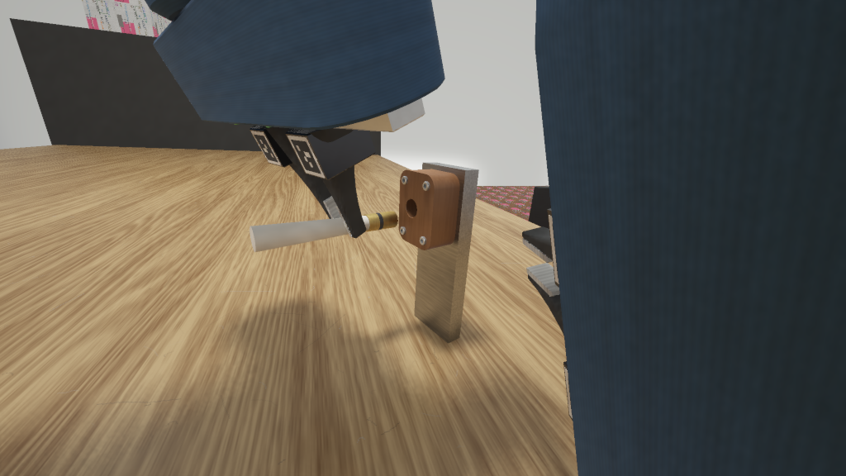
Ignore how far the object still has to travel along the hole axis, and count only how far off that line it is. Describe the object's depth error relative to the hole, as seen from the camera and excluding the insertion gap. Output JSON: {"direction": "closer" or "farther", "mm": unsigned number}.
{"direction": "farther", "mm": 12.5}
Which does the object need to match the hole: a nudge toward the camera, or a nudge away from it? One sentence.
It needs a nudge toward the camera.
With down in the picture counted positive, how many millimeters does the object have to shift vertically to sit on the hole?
-4.5 mm
